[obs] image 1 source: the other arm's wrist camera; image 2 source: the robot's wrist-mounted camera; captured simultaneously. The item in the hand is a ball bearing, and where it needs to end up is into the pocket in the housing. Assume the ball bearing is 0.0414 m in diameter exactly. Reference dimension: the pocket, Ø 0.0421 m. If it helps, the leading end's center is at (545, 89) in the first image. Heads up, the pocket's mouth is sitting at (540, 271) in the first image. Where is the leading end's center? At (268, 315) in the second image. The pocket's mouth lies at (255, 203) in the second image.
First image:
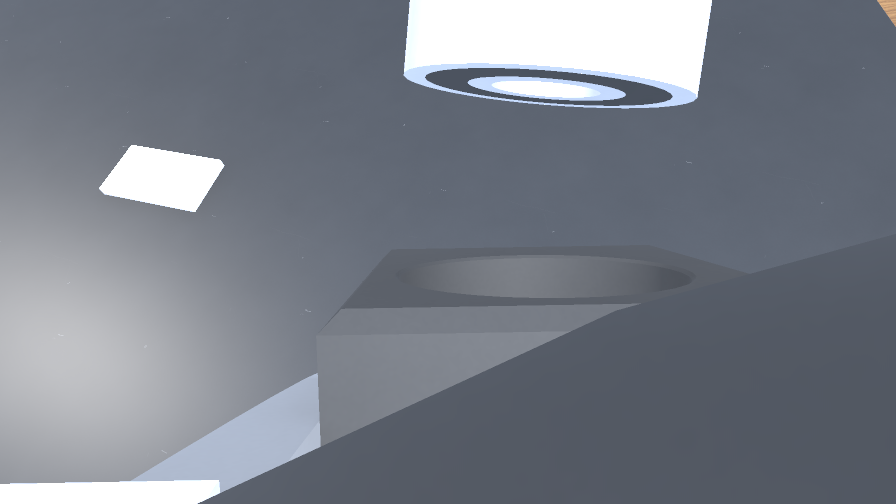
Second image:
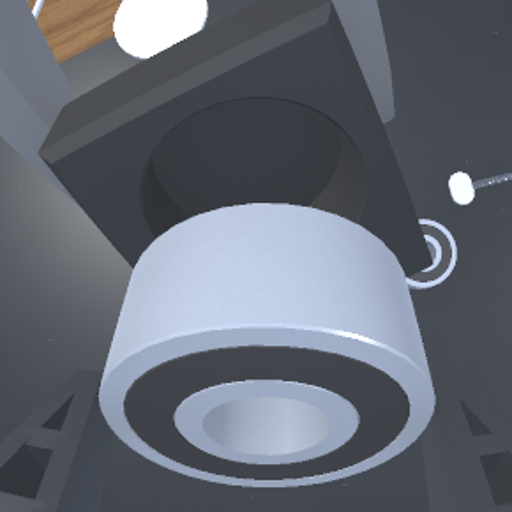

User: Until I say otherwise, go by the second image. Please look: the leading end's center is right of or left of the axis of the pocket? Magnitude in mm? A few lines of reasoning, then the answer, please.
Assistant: Leading end at (268, 315), pocket at (255, 203)
Gap along the axis ≈ 26.6 mm
Pushed straight in, it lands at (252, 208)
Its miss has a component of 2.9 px left
Scale that way ≈ 5.36 px/mm
Offset = 2.9 / 5.36 = 0.5 mm
=> left, 0.5 mm
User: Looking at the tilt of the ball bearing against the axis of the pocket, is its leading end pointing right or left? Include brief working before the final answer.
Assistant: Leading end at (268, 315)
10 mm back along its center line: (267, 370)
If it were straight, that would be at (276, 369)
The difference has a component of 9.0 px left
At about 7.51 px/mm, that's 9.0 / 7.51 = 1.2 mm
Its rear end leans asin(1.2 / 10) = 7° that way, so its leading end points right
=> right
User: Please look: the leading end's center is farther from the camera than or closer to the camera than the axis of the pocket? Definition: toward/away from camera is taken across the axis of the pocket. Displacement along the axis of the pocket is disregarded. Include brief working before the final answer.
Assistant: The second image: leading end at (268, 315), pocket at (255, 203)
The first image: leading end at (545, 89), pocket at (540, 271)
Let g be the gap along the axis, d the offset away from the second image's camera, and s the offset to the right in the second image
s ≈ -0.6 mm
In the second image it looks 16.7 mm out along the axis: 0.59 g + 0.81 d = 16.7
In the first image it looks 26.4 mm out along the axis: 0.99 g + 0.14 d + 0.03 s = 26.4
Solving: g = 26.5 mm, d = 1.3 mm
=> farther
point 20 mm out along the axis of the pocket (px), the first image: (540, 135)
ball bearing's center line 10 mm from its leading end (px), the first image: (553, 18)
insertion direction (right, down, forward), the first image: [0.02, 0.99, 0.11]
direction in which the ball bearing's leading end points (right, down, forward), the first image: [-0.10, 0.98, 0.15]
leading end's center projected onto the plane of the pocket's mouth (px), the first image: (545, 270)
